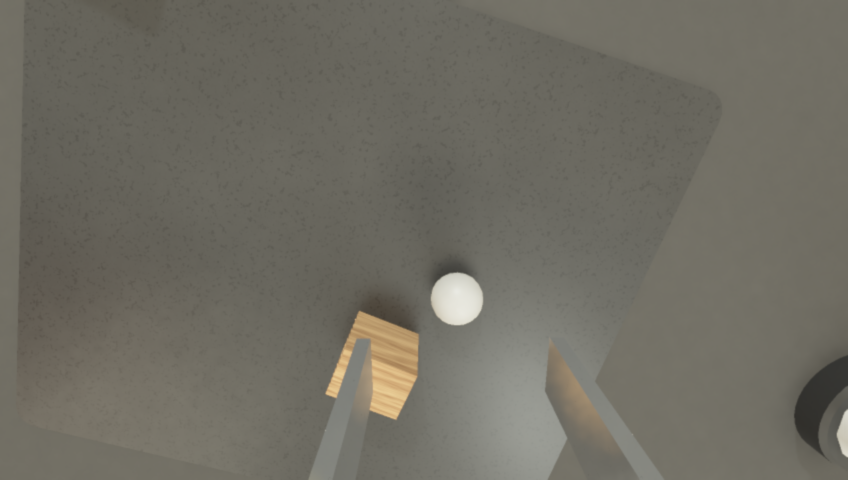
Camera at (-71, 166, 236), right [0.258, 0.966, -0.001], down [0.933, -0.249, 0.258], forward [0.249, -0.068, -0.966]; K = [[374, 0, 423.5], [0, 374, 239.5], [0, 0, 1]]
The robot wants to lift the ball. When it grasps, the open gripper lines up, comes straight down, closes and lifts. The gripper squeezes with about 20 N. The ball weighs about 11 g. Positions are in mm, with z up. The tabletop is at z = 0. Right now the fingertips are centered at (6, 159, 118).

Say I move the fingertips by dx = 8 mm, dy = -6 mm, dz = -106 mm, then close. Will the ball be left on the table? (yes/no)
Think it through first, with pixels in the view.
Open fingertips: (389, 280) and (487, 279)
Their height above the table: 13 mm
Way in: clear.
The fingers overlap it by 20 mm from their tips.
Width at the pads: 32 mm
Once gripped, the pads press on it about 10° from head-on.
Weight: about 11 g
Center of mass: (456, 298), 9 mm horizontally from the middle of where it's gripped
The pads can hold that.
Answer: no
